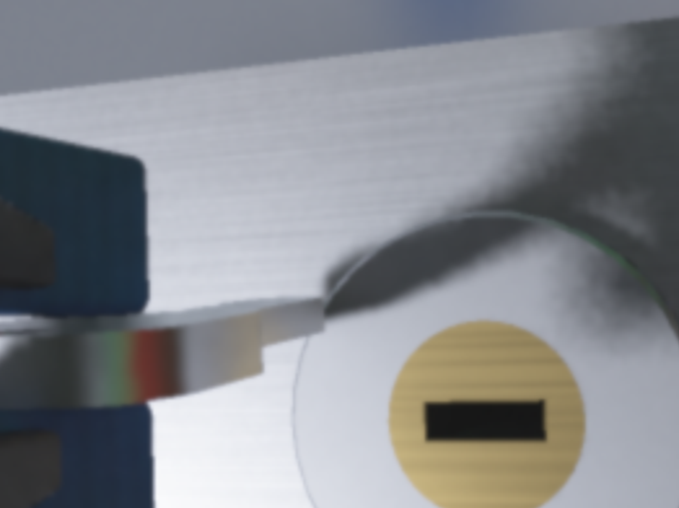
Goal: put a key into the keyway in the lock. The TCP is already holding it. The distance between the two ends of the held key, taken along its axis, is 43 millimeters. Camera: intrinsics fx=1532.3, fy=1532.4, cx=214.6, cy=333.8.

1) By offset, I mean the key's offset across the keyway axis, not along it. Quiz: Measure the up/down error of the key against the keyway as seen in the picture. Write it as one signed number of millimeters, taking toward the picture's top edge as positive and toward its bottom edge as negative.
+10 mm
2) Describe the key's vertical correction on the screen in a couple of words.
Move it down
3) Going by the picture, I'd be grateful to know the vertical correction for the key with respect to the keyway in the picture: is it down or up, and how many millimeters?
Down, 10 mm
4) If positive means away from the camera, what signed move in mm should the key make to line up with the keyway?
-14 mm
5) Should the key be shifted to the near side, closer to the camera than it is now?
Yes
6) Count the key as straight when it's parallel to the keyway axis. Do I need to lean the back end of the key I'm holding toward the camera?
No.
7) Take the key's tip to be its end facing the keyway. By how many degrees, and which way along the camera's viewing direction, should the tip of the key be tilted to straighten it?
2° toward the camera
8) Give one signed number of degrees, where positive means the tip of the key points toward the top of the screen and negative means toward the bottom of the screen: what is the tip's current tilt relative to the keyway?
4
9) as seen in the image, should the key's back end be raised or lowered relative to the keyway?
it should be raised.
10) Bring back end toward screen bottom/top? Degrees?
Toward screen top, 4°
